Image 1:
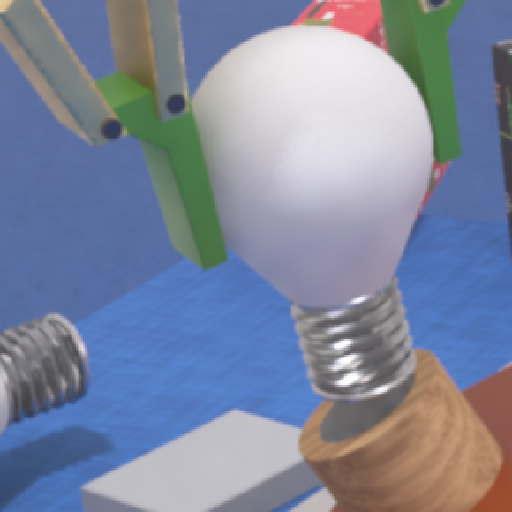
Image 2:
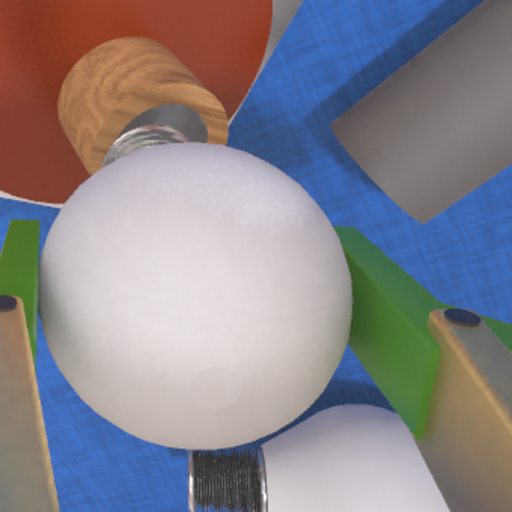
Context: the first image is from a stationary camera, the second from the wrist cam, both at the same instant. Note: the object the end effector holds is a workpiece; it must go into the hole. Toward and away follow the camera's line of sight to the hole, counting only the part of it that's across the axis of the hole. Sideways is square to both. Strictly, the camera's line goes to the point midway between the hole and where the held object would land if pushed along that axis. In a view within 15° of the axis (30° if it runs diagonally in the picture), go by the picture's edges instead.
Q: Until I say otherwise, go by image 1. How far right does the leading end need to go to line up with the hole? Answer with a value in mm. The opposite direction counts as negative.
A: -3

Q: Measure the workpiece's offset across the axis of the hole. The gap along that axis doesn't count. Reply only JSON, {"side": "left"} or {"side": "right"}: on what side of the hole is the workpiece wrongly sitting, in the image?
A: {"side": "right"}

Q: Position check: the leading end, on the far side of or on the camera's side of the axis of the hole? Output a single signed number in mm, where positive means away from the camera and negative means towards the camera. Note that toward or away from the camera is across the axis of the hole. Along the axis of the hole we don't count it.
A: 4

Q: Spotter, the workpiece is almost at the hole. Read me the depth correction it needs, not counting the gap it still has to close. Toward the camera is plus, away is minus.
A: +4 mm
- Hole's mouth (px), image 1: (367, 403)
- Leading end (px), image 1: (364, 376)
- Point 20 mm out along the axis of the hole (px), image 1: (320, 339)
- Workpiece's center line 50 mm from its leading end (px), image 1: (316, 186)
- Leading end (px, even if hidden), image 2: (150, 168)
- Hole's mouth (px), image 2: (159, 149)
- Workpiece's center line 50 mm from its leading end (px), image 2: (179, 266)
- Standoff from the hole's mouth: 4 mm
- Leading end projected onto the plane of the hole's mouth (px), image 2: (144, 160)
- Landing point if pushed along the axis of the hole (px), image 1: (374, 390)
